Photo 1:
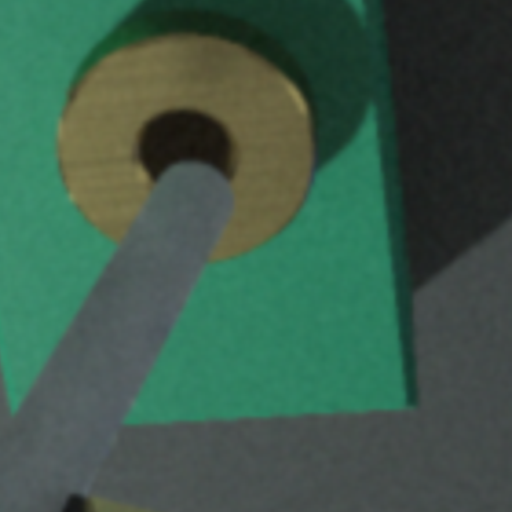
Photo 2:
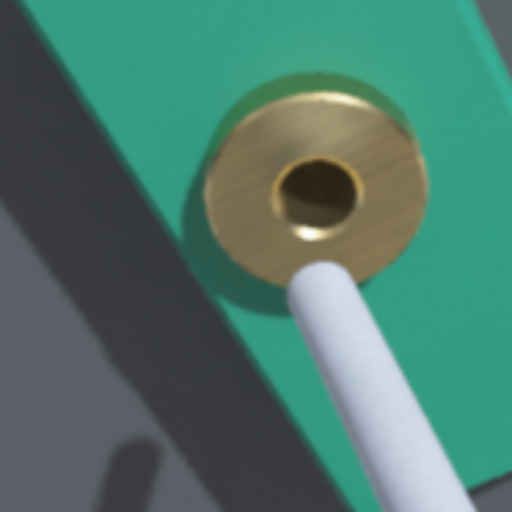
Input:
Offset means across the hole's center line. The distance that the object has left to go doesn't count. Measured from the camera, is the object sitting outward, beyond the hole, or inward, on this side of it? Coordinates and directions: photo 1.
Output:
Inward
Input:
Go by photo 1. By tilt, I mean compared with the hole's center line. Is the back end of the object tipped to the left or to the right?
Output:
left
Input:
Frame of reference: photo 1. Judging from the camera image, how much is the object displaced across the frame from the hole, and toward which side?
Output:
1 mm toward the right
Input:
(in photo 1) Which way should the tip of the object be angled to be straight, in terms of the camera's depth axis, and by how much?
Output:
Toward the camera, 2.1°
